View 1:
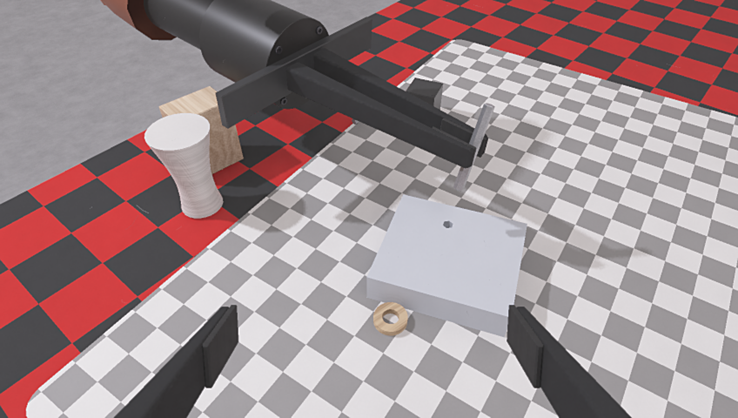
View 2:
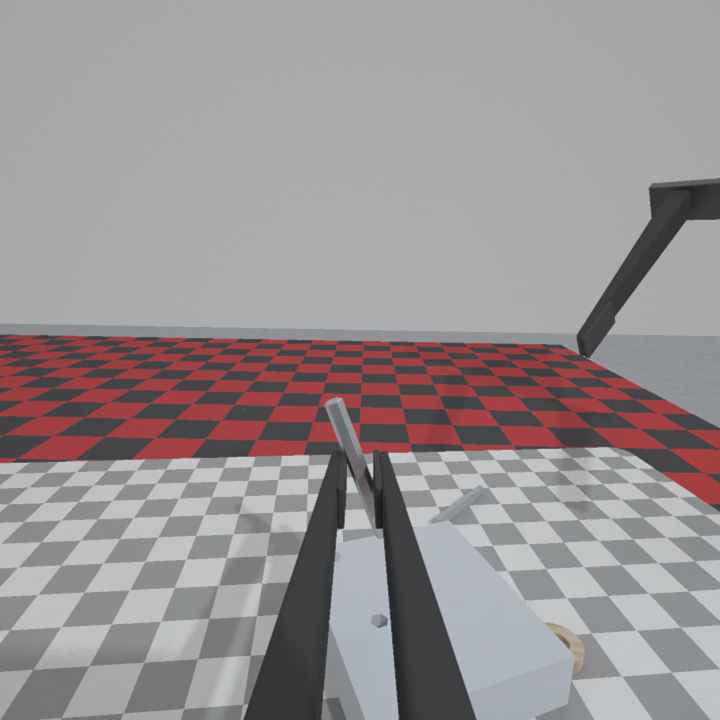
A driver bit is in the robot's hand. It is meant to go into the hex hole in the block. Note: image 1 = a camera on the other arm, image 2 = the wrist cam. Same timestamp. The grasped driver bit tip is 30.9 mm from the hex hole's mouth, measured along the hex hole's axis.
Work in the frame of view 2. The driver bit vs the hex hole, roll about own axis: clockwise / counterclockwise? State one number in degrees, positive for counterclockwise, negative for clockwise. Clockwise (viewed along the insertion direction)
-20

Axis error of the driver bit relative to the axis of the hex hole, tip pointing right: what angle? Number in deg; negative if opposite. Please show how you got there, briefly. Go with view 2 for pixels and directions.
Tip at (383, 534)
30 mm back along its center line: (352, 452)
If it were straight, that would be at (386, 448)
The difference has a component of 33.4 px left
At about 3.22 px/mm, that's 33.4 / 3.22 = 10.4 mm
Its back end leans asin(10.4 / 30) = 20° that way, so its tip points right
So: 20

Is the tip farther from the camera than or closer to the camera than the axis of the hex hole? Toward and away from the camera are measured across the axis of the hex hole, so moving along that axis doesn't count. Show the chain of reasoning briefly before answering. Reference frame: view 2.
View 2: tip at (383, 534), hex hole at (379, 620)
View 1: tip at (458, 188), hex hole at (447, 224)
Let g be the gap along the axis, d the offset away from view 2's camera, and s the offset to the right in view 2
s ≈ 0.5 mm
In view 2 it looks 24.7 mm out along the axis: 0.73 g + 0.68 d = 24.7
In view 1 it looks 20.0 mm out along the axis: 0.7 g - 0.36 d - 0.62 s = 20.0
Solving: g = 30.7 mm, d = 3.3 mm
So: farther

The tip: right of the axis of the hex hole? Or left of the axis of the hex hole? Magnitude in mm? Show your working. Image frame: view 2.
Tip at (383, 534), hex hole at (379, 620)
Gap along the axis ≈ 30.9 mm
Pushed straight in, it lands at (381, 613)
Its miss has a component of 1.5 px right
Scale that way ≈ 2.97 px/mm
Offset = 1.5 / 2.97 = 0.5 mm
So: 0.5 mm right
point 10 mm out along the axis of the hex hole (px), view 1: (449, 212)
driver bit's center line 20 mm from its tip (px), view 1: (470, 155)
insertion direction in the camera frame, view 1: [0.00, 0.71, 0.71]
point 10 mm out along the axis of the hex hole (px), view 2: (380, 595)
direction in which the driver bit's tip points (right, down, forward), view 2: [0.33, 0.92, 0.20]
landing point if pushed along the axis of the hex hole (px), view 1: (451, 227)
